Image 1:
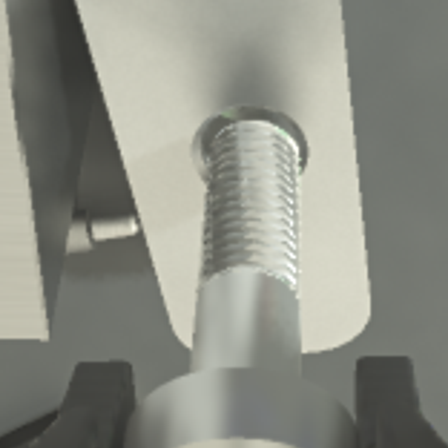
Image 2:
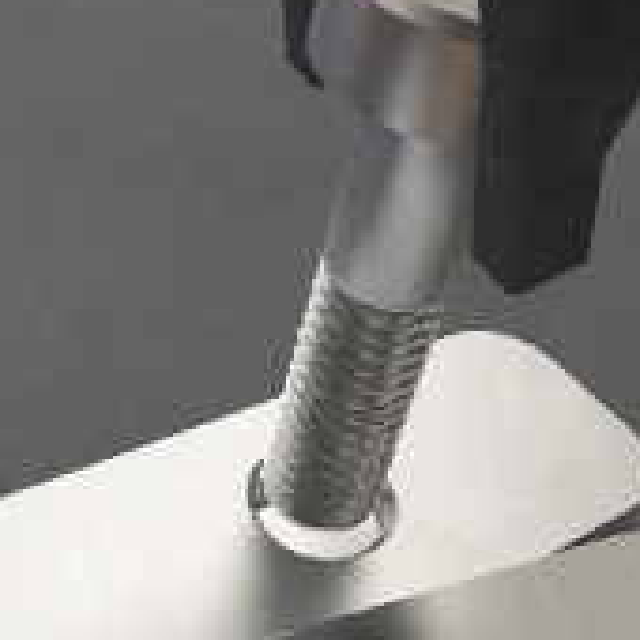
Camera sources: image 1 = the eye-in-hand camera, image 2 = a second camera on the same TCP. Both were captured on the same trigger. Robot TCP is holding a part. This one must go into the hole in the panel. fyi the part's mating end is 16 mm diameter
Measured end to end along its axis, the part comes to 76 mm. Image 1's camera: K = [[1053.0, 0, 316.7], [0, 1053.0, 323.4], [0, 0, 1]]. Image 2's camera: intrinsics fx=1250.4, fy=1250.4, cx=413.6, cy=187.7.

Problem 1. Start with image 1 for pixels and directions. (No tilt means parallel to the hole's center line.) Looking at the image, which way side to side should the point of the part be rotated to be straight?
Left
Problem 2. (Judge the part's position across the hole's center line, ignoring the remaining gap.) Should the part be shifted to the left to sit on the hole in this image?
Yes
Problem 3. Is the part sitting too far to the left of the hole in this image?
No
